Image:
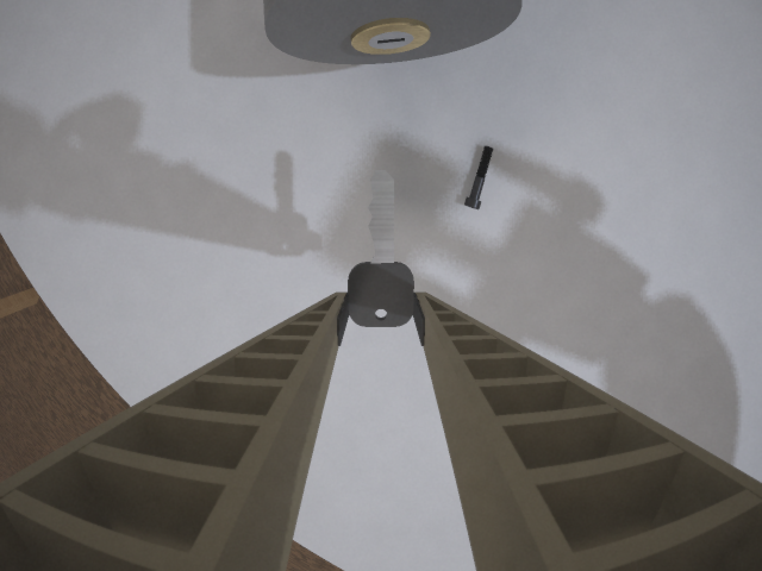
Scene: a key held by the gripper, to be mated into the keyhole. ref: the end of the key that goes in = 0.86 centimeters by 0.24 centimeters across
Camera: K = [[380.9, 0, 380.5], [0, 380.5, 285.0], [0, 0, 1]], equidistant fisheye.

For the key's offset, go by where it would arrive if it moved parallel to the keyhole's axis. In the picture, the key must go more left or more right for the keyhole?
More right

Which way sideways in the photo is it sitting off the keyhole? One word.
left

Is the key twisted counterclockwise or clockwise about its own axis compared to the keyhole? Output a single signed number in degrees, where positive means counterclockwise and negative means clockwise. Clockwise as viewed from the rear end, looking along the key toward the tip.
-2

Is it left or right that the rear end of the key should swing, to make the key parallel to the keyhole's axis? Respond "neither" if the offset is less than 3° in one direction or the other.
right

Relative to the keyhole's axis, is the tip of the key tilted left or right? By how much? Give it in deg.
7° right
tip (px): (380, 170)
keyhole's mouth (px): (391, 40)
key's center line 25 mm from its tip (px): (380, 248)
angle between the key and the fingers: 91°
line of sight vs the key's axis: 86°
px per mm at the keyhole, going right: 3.1
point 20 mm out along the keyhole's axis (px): (398, 96)
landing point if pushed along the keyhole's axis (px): (364, 43)
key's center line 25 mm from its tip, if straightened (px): (389, 248)
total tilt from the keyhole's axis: 7°
